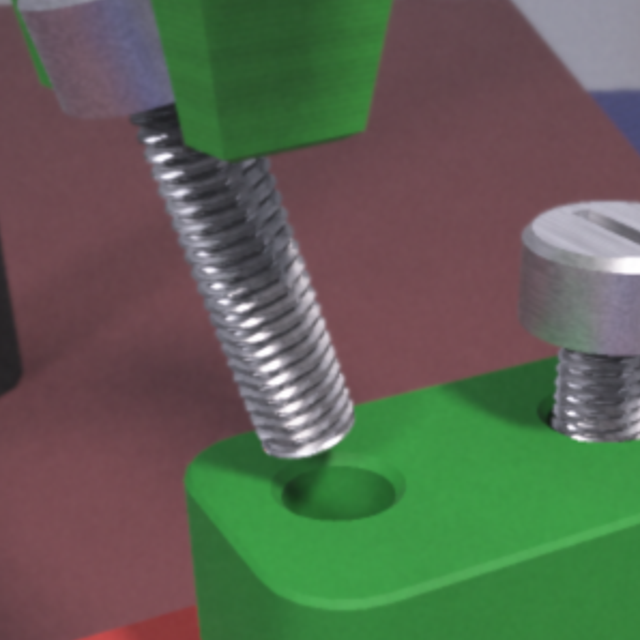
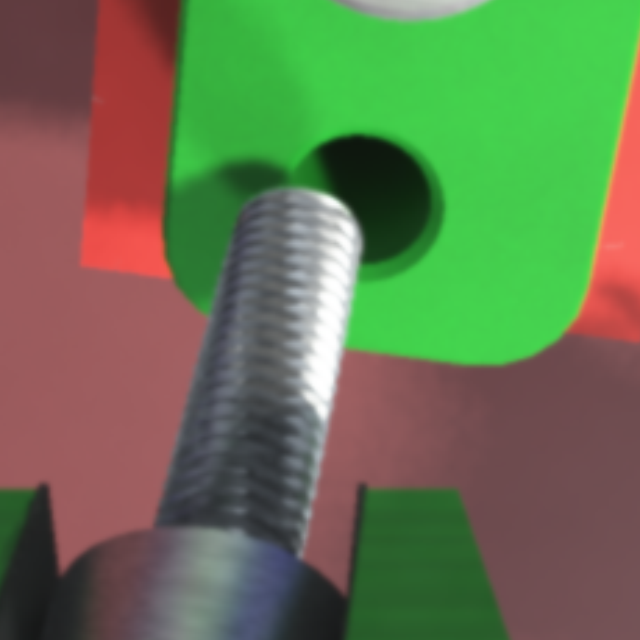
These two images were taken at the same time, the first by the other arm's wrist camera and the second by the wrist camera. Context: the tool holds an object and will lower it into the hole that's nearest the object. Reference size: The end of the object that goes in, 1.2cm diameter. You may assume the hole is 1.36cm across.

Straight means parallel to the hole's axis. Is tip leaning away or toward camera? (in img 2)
toward

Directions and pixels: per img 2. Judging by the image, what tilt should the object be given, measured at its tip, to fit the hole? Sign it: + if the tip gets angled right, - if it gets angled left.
-2°

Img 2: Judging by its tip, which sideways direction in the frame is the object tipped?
Right

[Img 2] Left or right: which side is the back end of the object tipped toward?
Left

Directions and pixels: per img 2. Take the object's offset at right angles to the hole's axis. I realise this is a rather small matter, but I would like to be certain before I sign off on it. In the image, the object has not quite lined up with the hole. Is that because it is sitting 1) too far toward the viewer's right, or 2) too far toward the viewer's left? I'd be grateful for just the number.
2

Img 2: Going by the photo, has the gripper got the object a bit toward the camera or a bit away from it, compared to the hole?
A bit away from the camera, 1.2 mm.

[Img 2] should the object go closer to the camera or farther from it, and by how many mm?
closer to the camera, 1.2 mm

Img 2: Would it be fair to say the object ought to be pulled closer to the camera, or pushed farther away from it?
pulled
